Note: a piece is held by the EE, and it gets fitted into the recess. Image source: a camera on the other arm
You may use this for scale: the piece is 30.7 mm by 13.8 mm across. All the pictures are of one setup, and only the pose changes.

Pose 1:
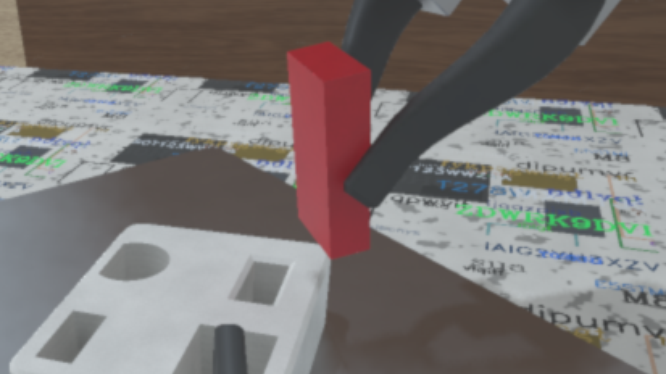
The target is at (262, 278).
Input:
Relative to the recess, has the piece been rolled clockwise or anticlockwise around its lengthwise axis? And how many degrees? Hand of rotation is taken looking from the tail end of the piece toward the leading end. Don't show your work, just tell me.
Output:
Anticlockwise, 30.9°
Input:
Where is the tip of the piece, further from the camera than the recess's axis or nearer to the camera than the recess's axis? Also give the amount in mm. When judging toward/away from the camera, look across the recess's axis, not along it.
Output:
Nearer, 11.9 mm
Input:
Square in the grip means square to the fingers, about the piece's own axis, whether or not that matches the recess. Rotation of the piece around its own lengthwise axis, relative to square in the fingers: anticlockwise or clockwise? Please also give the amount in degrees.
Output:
Clockwise, 4.8°
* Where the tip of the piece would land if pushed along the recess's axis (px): (326, 298)

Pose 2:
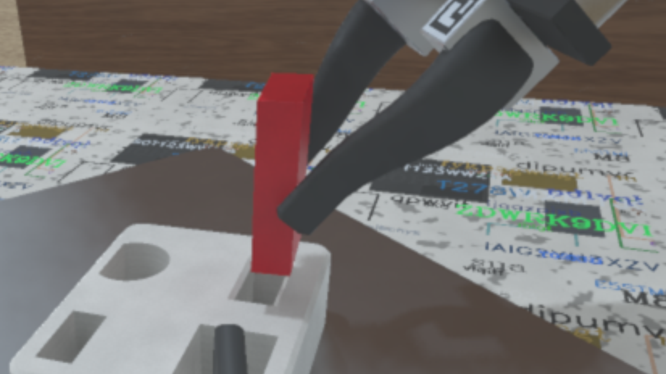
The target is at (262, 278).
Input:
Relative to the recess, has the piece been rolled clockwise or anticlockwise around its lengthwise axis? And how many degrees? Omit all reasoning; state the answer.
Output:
Anticlockwise, 4.2°
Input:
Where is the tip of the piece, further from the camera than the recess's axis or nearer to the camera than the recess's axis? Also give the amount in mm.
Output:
Nearer, 9.6 mm
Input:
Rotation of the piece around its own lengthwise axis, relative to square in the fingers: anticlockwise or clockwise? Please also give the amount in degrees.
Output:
Clockwise, 19.5°
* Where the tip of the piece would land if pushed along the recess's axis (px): (275, 292)

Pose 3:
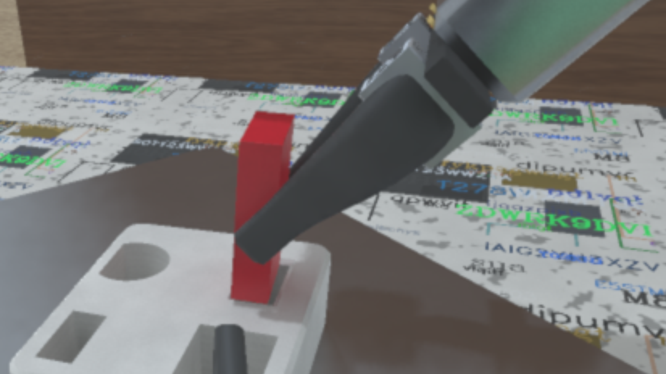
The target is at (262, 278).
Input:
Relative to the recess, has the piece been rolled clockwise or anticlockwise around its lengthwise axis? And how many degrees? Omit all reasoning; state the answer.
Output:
Anticlockwise, 4.1°
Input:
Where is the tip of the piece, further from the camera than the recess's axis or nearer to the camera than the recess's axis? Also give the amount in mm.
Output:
Nearer, 5.4 mm
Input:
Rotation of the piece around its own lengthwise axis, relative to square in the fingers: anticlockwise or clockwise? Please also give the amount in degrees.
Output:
Anticlockwise, 3.4°
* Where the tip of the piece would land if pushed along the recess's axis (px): (255, 285)

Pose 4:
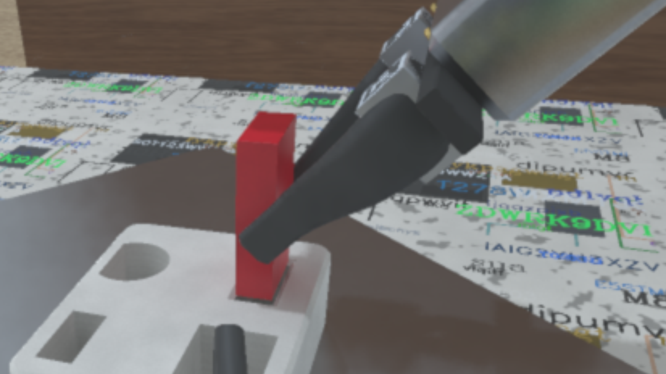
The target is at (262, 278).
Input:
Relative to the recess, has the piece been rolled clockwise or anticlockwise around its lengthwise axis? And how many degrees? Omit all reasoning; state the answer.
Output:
0.0°
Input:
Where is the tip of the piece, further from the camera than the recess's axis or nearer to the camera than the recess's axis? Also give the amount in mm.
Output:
0.0 mm
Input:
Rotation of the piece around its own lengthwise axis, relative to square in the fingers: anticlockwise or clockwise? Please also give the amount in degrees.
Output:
0.0°
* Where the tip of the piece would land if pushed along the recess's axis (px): (262, 278)

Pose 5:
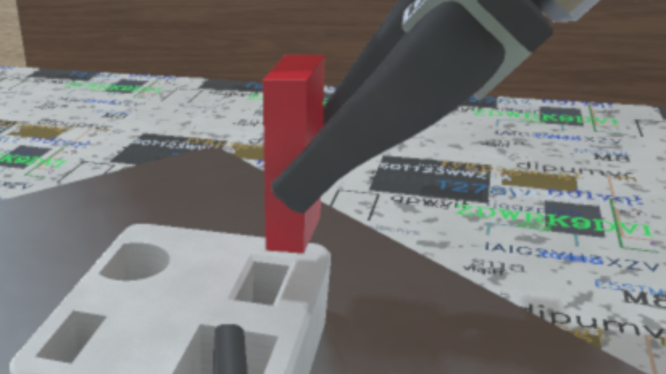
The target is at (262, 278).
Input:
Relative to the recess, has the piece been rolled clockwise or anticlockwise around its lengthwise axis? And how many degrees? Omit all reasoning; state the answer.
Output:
Clockwise, 0.8°
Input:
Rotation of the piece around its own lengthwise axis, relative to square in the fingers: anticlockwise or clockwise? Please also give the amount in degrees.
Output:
Clockwise, 3.8°
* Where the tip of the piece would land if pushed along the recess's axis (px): (291, 279)

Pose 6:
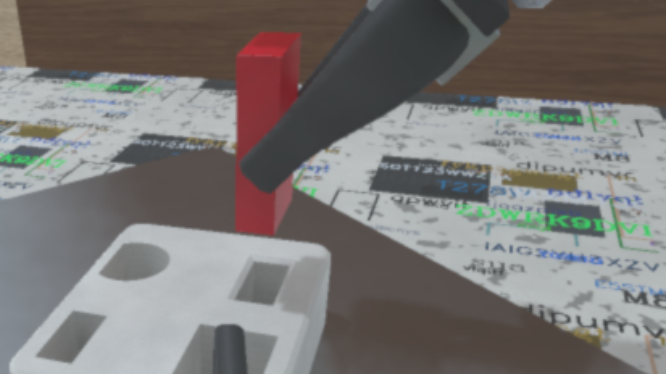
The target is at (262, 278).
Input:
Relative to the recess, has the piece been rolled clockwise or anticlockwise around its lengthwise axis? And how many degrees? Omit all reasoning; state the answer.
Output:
0.0°
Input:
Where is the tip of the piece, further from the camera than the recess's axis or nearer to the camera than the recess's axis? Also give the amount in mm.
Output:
Nearer, 0.3 mm
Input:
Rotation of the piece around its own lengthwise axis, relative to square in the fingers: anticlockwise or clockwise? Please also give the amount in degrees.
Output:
0.0°
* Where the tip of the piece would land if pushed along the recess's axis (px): (262, 279)

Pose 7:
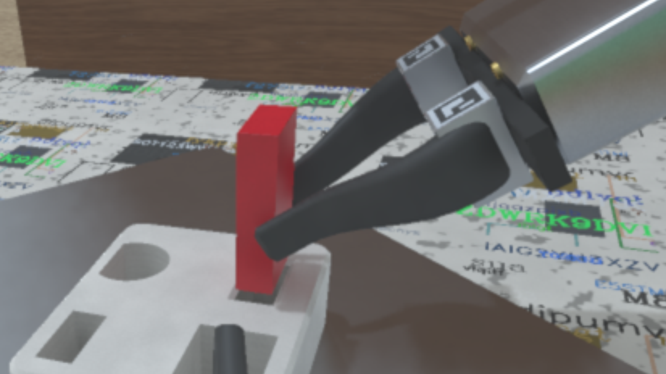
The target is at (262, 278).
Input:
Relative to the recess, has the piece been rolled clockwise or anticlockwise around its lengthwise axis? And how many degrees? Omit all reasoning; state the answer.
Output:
0.0°
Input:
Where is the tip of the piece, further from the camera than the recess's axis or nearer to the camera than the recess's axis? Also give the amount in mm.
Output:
0.0 mm
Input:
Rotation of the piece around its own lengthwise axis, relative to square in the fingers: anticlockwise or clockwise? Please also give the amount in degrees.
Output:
Clockwise, 12.9°
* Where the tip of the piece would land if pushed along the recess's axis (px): (263, 278)

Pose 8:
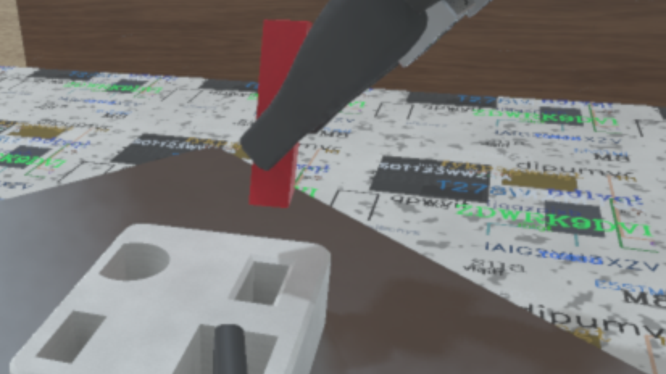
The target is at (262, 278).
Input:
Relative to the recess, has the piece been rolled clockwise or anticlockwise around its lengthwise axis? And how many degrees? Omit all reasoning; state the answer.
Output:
Anticlockwise, 6.6°
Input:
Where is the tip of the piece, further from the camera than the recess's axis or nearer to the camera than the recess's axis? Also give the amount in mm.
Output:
Further, 5.9 mm
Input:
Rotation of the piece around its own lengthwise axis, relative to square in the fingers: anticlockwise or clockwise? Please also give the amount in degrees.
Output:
Anticlockwise, 20.8°
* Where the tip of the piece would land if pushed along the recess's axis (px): (269, 271)
